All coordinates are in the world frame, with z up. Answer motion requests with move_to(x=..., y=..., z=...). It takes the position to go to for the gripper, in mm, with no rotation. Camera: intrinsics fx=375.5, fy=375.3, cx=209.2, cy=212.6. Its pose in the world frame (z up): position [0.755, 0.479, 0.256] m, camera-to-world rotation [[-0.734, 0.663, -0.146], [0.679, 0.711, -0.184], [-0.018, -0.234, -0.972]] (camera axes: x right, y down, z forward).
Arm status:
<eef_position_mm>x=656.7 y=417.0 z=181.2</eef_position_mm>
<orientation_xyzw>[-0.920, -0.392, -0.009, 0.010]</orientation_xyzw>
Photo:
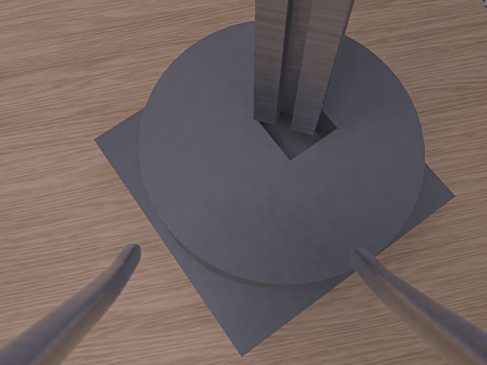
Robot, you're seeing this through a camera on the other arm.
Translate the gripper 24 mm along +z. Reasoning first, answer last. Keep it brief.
Now at x=656.7 y=417.0 z=181.2
Move by x=0.0 y=0.0 z=24.0
x: 656.7 + 0.0 = 656.7
y: 417.0 + 0.0 = 417.0
z: 181.2 + 24.0 = 205.2
Answer: move_to(x=656.7, y=417.0, z=205.2)

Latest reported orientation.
[-0.920, -0.392, -0.009, 0.010]
